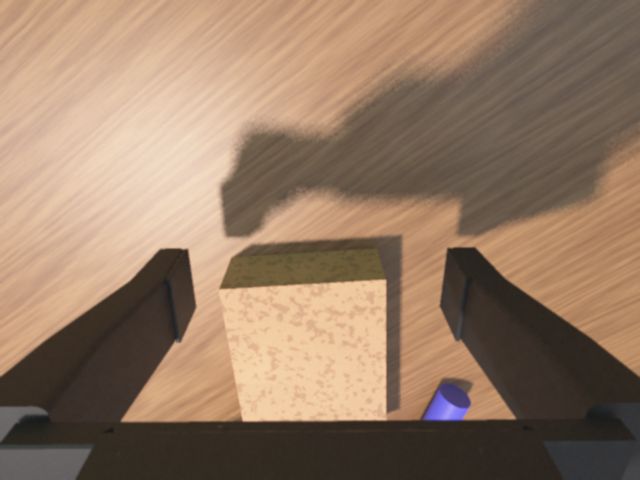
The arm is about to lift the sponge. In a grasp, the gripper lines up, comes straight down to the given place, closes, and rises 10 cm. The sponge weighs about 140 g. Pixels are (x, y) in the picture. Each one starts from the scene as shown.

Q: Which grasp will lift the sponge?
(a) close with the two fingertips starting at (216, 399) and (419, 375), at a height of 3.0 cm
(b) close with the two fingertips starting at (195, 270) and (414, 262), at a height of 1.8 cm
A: (b)

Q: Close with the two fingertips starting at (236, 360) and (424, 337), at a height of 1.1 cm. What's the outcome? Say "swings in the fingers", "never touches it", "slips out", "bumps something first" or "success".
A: success

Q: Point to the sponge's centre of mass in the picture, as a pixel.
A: (311, 362)

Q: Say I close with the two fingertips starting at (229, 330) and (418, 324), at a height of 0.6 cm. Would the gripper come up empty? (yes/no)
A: no

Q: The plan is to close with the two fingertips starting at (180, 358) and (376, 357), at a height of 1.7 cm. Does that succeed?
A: No.

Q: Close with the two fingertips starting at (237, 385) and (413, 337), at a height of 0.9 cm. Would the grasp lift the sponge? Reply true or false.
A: true

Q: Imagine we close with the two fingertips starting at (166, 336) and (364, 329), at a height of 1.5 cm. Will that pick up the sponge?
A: No

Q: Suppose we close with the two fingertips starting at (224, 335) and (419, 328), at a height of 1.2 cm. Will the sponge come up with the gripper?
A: Yes.

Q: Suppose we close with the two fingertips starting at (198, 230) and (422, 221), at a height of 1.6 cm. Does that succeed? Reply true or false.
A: false

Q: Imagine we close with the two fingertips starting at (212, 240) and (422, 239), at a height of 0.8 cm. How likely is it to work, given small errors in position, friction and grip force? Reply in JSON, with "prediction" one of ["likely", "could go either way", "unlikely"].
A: {"prediction": "could go either way"}
